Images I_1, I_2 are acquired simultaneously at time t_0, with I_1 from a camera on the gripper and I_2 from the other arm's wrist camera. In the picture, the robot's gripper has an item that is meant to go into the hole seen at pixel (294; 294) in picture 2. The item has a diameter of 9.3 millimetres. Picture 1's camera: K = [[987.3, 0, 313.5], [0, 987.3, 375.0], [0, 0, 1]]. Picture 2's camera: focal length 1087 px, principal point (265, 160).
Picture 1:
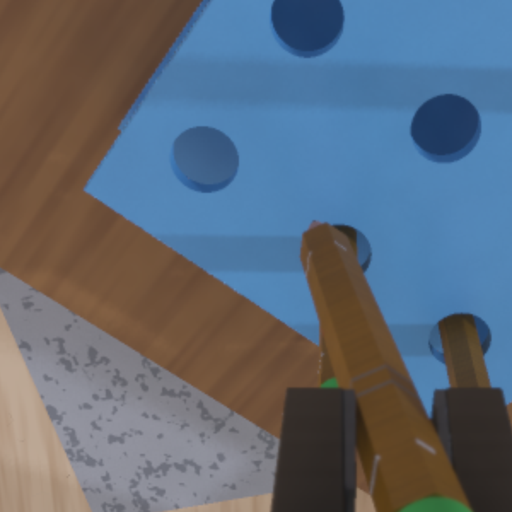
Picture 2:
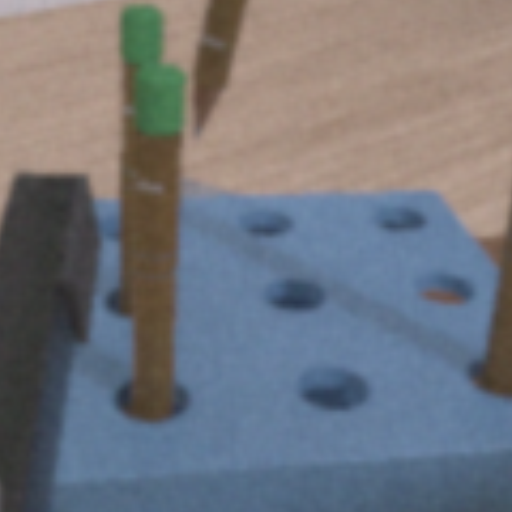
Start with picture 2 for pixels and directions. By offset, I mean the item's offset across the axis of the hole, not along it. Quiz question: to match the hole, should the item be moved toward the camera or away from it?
Toward it
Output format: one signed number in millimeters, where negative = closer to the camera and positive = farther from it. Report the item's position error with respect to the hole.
13.2
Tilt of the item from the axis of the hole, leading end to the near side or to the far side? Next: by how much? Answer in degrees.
0°
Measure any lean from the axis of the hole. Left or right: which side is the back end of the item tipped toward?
Right
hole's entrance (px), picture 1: (445, 129)
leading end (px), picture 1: (314, 222)
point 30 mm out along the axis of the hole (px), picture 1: (461, 179)
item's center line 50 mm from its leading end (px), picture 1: (351, 322)
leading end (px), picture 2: (196, 138)
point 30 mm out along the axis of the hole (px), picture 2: (304, 183)
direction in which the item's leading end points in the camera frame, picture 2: [-0.23, 0.89, 0.40]
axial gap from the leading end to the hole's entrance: 34.1 mm
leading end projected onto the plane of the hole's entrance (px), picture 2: (190, 261)
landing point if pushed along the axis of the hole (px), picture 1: (316, 160)
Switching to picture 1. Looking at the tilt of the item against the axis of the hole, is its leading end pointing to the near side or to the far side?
far side
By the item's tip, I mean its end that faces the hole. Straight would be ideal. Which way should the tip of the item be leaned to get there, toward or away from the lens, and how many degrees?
Toward the lens, 5°
